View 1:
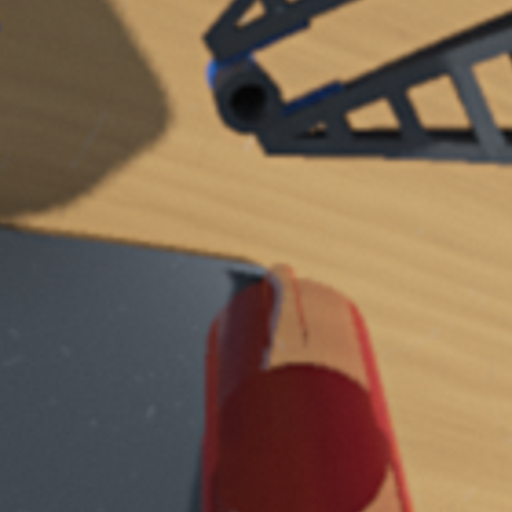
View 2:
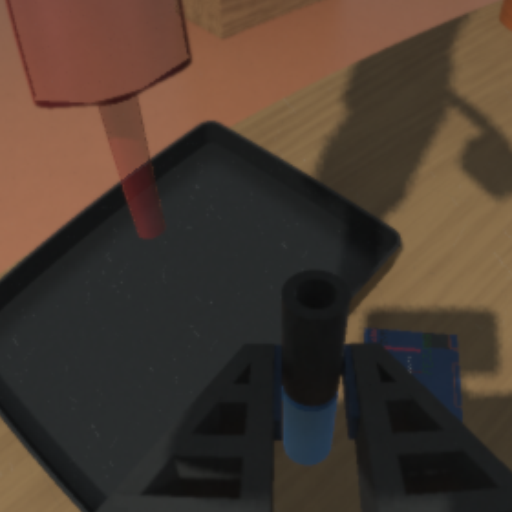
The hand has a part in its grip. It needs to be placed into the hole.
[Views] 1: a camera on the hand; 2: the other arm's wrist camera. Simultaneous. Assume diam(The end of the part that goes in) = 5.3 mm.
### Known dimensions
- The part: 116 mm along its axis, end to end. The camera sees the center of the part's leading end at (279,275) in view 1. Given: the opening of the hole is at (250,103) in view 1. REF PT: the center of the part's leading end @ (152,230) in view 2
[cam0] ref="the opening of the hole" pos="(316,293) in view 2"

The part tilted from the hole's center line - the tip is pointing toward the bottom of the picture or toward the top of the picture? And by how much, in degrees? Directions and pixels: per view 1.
Up, 7°
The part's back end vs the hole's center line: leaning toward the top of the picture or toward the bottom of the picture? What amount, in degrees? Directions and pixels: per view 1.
Down, 7°
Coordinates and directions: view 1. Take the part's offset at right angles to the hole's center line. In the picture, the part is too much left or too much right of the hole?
Too much right
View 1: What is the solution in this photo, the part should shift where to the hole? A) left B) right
A
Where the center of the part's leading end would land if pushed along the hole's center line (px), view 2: (158,259)
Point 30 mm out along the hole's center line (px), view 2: (325,93)
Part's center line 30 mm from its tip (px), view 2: (101,30)
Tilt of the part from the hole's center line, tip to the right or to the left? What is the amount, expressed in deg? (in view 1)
Right, 3°
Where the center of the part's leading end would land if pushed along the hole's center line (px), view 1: (276,265)
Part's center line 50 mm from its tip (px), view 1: (302,469)
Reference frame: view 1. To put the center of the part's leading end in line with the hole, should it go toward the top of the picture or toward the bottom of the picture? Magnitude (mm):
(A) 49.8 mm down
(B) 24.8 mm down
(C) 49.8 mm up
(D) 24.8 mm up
D
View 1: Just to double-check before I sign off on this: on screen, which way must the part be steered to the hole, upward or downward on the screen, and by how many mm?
Upward, 24.8 mm
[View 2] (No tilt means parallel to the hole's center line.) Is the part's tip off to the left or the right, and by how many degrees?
The right, 4°
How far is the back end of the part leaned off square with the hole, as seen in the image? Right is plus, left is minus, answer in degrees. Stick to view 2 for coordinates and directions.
-4°
